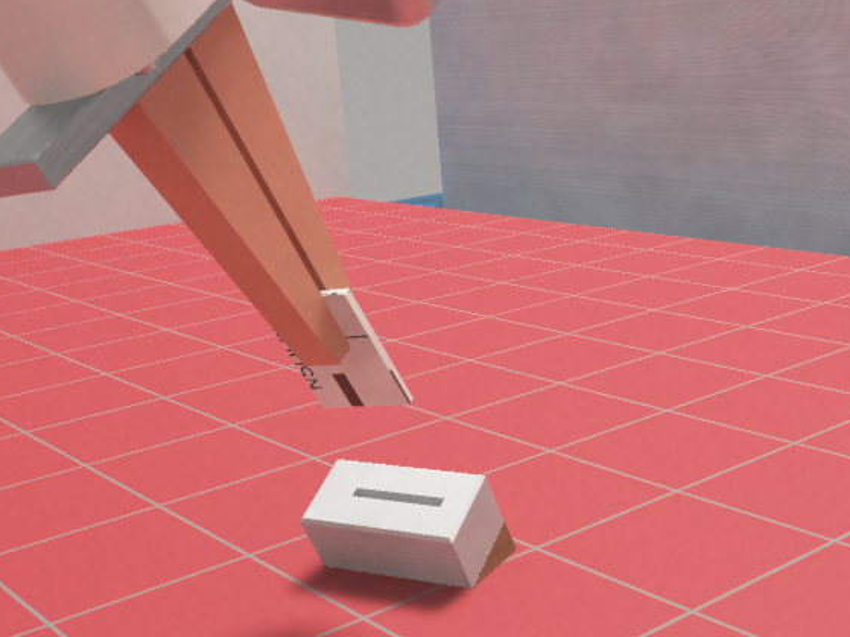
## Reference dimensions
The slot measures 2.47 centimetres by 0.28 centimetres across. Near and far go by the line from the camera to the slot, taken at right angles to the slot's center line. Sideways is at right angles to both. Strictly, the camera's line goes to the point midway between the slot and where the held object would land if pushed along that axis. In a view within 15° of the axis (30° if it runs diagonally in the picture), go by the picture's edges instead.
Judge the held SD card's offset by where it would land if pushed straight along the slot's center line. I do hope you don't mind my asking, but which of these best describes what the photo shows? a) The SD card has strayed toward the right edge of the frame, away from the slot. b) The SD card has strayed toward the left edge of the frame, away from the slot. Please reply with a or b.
a
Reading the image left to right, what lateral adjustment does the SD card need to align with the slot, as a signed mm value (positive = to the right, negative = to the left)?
-3.0 mm
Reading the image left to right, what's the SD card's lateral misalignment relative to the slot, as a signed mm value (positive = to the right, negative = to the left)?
+3.0 mm
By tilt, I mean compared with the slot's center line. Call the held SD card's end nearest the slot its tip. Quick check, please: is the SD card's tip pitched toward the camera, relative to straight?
Yes
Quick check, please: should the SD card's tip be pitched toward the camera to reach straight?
No
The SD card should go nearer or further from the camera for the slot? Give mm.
Nearer, 0.8 mm.
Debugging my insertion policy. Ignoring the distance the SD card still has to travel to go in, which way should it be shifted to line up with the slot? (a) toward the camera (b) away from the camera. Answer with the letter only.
a
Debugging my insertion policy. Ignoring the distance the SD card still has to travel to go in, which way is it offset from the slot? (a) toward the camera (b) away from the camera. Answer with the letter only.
b
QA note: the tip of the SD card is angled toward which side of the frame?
Right
